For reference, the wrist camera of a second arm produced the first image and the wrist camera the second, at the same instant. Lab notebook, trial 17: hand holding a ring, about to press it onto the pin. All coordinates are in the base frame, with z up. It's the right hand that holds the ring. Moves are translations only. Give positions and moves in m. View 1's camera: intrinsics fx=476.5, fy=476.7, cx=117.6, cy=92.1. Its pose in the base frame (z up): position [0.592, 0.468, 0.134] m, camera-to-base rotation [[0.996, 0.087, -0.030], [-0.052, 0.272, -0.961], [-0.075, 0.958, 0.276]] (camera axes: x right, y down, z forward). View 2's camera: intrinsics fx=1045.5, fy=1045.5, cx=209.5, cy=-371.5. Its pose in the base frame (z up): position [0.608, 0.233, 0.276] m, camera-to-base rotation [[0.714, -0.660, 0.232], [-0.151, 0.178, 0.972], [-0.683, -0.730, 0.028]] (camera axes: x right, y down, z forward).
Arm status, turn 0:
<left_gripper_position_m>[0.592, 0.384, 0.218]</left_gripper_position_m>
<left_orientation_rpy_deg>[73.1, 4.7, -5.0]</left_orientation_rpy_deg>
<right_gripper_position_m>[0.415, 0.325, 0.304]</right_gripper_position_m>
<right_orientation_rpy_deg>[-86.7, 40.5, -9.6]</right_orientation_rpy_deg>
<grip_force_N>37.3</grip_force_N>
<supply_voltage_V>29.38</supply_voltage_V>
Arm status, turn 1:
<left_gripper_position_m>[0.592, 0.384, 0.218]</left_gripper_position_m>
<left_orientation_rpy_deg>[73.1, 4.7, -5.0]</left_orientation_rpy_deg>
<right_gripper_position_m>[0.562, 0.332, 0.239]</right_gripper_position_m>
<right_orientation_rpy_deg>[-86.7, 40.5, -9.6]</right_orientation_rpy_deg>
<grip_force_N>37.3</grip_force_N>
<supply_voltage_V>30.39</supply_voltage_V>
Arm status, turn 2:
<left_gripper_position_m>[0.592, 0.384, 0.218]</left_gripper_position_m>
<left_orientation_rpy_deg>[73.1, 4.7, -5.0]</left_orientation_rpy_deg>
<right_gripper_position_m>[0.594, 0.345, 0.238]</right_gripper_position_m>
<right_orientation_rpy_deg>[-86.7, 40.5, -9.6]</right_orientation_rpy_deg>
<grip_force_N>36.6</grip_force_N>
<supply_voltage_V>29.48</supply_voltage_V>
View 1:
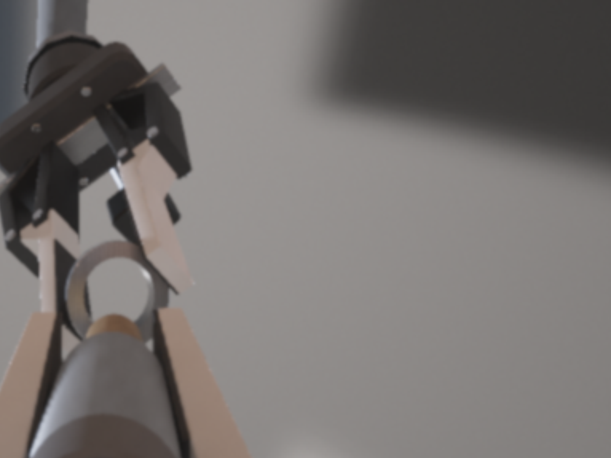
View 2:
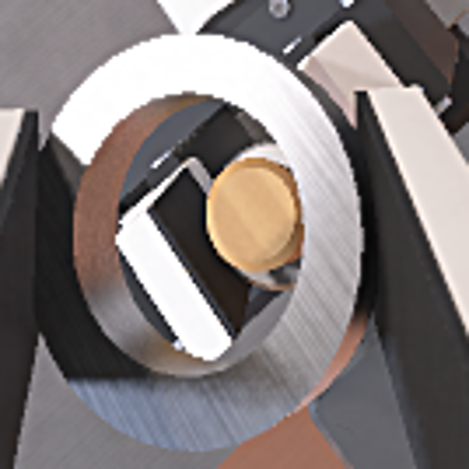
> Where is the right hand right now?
[0.594, 0.345, 0.238]
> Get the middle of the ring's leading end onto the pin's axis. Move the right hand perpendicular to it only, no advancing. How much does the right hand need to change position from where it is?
[-0.001, 0.001, 0.002]
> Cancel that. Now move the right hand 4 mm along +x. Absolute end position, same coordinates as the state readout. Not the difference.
[0.598, 0.345, 0.238]
